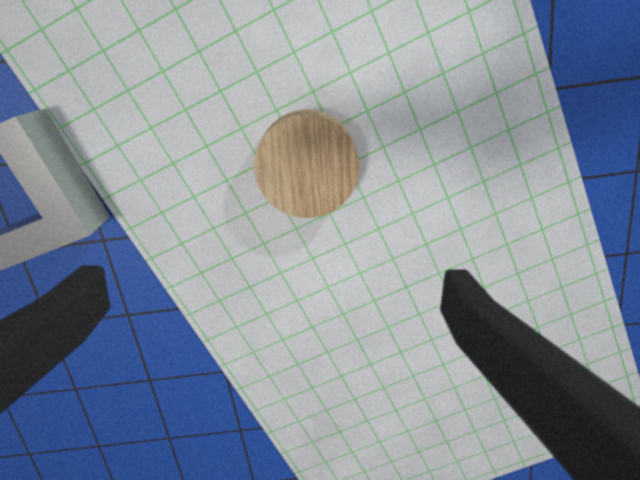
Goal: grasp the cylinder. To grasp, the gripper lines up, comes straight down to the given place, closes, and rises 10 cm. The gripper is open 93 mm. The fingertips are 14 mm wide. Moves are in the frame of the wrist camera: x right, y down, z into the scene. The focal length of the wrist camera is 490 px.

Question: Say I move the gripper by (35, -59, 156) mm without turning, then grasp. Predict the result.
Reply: A finger hits the cylinder on the way in.

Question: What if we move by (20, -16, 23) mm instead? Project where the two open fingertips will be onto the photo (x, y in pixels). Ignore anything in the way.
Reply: (201, 233) and (485, 236)

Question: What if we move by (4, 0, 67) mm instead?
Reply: (187, 272) and (411, 274)

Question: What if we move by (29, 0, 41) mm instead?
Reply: (236, 277) and (492, 279)
